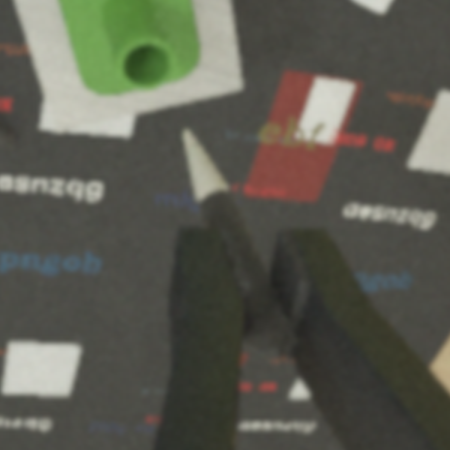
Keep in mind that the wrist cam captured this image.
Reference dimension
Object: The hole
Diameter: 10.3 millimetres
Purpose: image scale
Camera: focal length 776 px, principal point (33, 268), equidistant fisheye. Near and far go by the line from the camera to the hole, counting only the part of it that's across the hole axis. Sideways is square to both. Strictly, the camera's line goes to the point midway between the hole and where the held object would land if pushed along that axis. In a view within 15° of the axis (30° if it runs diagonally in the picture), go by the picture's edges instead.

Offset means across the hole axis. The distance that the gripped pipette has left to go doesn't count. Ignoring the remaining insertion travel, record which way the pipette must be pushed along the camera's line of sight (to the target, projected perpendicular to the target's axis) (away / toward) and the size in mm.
Toward, 18.0 mm
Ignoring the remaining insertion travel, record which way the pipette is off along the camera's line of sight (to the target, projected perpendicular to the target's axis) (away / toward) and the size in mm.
Away, 18.0 mm
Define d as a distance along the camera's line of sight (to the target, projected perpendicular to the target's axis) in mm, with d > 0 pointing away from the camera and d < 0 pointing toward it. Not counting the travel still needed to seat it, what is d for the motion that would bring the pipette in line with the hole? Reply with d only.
-18.0
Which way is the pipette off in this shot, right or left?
It's off to the right.
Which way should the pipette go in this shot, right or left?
It should go left.
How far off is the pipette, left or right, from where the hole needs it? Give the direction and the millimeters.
3.3 mm right
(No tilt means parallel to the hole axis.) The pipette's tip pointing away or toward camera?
toward
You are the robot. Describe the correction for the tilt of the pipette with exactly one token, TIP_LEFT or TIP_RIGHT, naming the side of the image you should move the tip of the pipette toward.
TIP_RIGHT
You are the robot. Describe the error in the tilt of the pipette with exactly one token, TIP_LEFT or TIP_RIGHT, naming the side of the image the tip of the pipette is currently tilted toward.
TIP_LEFT
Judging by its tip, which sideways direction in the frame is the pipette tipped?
Left
